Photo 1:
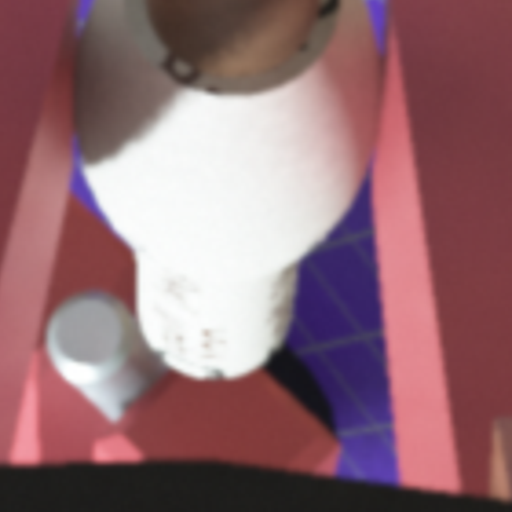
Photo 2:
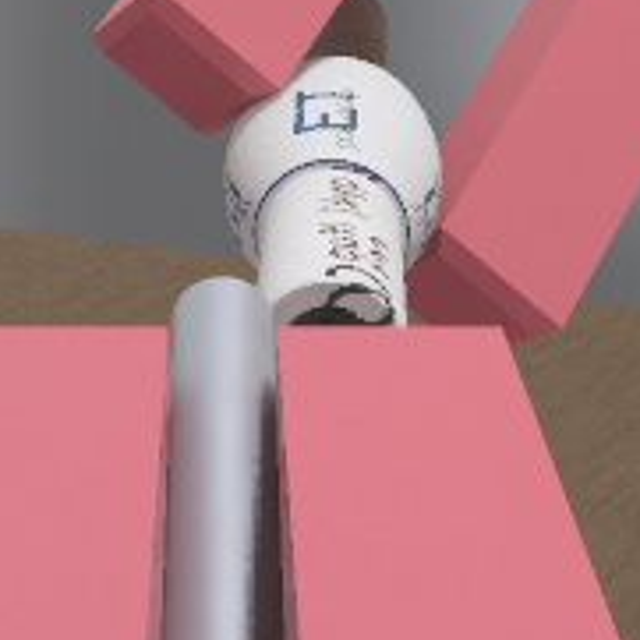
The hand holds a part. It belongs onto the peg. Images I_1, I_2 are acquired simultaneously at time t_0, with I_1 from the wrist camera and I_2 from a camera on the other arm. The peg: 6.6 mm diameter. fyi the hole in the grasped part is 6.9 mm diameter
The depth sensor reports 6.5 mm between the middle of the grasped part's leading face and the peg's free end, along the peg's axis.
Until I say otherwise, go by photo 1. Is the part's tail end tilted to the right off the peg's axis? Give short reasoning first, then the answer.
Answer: Leading end at (215, 302)
30 mm back along its center line: (224, 141)
If it were straight, that would be at (140, 192)
The difference has a component of 81.4 px to the right
At about 16.1 px/mm, that's 81.4 / 16.1 = 5.1 mm
Its tail end leans asin(5.1 / 30) = 10° that way, so its leading end points to the left
Final answer: Yes

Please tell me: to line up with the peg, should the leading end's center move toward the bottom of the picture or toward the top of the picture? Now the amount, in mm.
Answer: Down, 0.5 mm

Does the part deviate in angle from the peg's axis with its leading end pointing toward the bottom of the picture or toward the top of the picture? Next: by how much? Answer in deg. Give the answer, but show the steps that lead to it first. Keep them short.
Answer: Leading end at (215, 302)
30 mm back along its center line: (224, 141)
If it were straight, that would be at (140, 192)
The difference has a component of 51.1 px toward the top of the picture
At about 16.09 px/mm, that's 51.1 / 16.09 = 3.2 mm
Its tail end leans asin(3.2 / 30) = 6° that way, so its leading end points toward the bottom of the picture
Final answer: Down, 6 deg

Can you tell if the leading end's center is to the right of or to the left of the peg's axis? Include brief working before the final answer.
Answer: Leading end at (215, 302), peg at (88, 333)
Gap along the axis ≈ 6.5 mm
Pushed straight on, it lands at (228, 322)
Its miss has a component of 139.9 px to the right
Scale that way ≈ 13.23 px/mm
Offset = 139.9 / 13.23 = 10.6 mm
Final answer: Right
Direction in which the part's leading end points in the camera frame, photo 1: [-0.03, 0.56, 0.83]
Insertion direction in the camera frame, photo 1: [0.14, 0.47, 0.87]
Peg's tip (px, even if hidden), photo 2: (222, 313)
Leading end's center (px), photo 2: (329, 351)
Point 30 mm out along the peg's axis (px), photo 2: (222, 93)
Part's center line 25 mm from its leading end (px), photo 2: (331, 224)
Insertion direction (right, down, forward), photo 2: [0.00, 0.47, -0.89]
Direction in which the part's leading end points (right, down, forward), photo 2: [-0.05, 0.29, -0.96]
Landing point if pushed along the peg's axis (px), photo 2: (333, 407)

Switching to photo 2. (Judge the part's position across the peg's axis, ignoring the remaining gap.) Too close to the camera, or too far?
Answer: Too far.
